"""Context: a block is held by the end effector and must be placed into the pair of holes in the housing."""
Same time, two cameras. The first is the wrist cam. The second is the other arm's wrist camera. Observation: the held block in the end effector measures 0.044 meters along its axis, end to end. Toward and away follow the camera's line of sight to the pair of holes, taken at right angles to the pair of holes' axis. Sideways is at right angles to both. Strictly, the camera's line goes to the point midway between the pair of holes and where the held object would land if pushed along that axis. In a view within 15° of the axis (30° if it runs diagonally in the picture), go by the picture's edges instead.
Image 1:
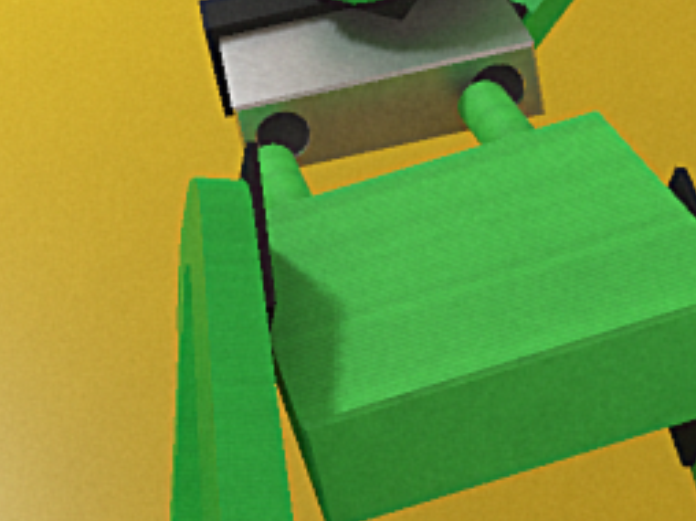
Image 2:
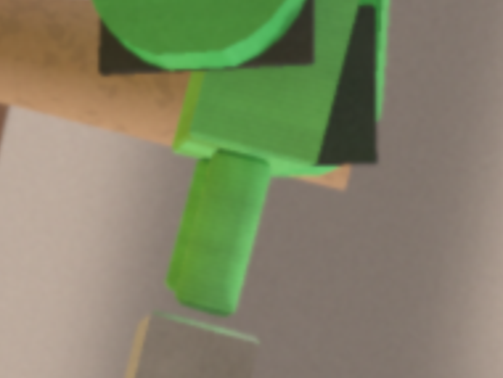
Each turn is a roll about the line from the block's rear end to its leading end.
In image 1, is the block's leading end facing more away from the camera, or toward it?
away

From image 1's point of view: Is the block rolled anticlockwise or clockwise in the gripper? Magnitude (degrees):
18.9° anticlockwise

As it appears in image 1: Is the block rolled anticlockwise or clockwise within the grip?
anticlockwise
